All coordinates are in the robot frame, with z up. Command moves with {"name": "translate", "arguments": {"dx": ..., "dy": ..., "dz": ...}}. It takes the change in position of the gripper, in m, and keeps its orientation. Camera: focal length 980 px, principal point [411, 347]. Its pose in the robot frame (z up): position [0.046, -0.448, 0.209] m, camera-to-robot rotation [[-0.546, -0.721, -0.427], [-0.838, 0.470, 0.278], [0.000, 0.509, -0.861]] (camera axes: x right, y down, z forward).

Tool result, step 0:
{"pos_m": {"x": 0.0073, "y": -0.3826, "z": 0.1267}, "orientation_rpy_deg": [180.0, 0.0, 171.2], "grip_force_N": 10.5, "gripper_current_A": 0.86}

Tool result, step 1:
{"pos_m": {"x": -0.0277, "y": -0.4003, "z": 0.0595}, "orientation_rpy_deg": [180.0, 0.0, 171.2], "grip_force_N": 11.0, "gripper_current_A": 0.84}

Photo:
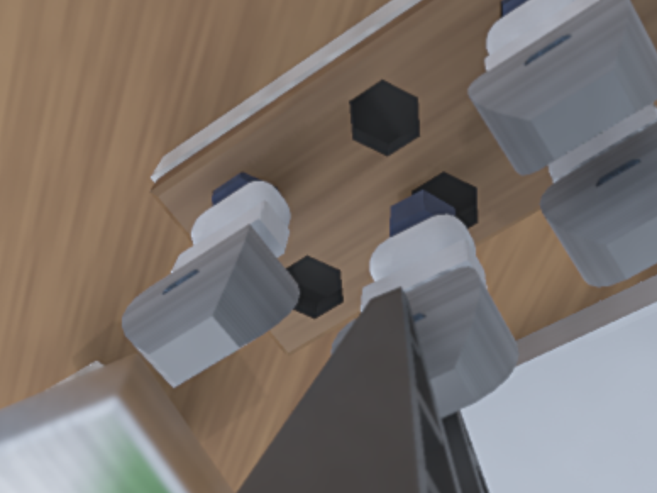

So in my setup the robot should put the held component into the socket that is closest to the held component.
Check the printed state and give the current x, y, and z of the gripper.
{"x": -0.0277, "y": -0.4003, "z": 0.0595}

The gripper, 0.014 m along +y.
{"name": "translate", "arguments": {"dx": 0.0000, "dy": 0.0140, "dz": 0.0000}}

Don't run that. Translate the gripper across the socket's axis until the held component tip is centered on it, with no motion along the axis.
{"name": "translate", "arguments": {"dx": -0.0012, "dy": -0.0054, "dz": 0.0000}}

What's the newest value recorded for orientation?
[180.0, 0.0, 171.2]

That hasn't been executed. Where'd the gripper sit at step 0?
{"x": 0.0073, "y": -0.3826, "z": 0.1267}
